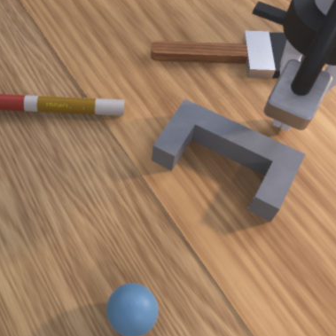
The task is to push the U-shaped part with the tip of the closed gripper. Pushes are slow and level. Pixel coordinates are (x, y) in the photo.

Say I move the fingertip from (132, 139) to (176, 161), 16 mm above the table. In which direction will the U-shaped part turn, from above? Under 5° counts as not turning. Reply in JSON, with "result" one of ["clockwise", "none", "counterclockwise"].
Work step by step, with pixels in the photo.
In the photo, it goes mostly right.
The center of mass is at (229, 151).
The push's line passes below the center of mass.
Pushing right, below the center of mass, turns it counterclockwise.
Answer: {"result": "counterclockwise"}
